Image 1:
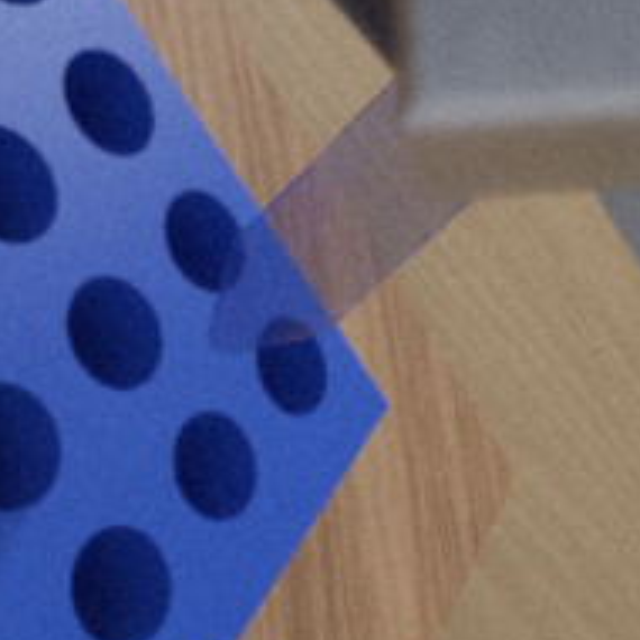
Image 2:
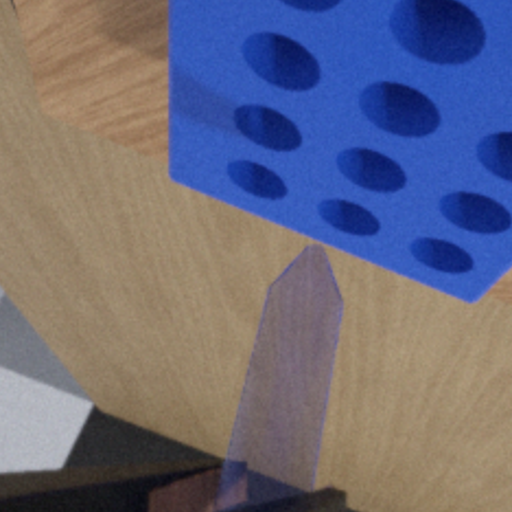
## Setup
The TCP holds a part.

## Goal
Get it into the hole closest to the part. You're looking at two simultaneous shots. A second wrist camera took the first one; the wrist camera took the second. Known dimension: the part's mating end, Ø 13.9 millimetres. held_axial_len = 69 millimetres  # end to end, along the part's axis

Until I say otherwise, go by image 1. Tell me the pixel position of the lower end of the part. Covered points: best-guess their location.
x=221, y=342

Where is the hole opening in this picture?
x=116, y=332

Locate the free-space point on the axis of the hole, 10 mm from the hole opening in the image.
x=172, y=313

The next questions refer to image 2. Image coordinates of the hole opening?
x=370, y=171

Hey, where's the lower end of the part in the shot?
x=315, y=249

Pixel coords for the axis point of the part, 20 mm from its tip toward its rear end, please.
x=297, y=334

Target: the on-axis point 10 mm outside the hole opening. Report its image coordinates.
x=354, y=213

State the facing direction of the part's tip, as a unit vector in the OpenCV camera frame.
[0.17, -0.71, 0.68]

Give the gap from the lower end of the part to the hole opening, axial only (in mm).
18

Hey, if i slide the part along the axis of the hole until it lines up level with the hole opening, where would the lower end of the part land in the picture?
x=347, y=171

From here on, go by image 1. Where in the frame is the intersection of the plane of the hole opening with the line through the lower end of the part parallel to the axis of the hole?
x=114, y=376

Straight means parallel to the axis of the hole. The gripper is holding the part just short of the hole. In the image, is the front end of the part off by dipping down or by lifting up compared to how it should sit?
down

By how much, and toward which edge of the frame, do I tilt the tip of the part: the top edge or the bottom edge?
19.4° toward the top edge

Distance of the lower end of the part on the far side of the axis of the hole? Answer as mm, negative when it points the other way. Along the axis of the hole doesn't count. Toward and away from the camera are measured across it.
-2

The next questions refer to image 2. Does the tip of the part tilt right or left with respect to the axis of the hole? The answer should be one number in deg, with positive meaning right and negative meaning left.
-8.0

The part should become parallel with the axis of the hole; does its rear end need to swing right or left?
Left
